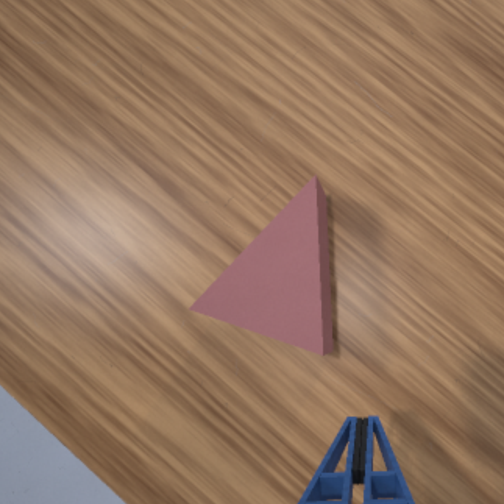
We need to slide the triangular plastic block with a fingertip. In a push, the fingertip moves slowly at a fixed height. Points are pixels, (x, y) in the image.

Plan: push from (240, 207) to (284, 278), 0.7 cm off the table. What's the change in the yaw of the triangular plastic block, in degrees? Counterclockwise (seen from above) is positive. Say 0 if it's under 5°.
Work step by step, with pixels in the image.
In the image, it goes mostly down.
The center of mass is at (285, 281). Projected to the push's height, it's at (290, 283).
The push's line passes through the center of mass.
Pushing down, through the center of mass, slides it with almost no turn.
Answer: 0
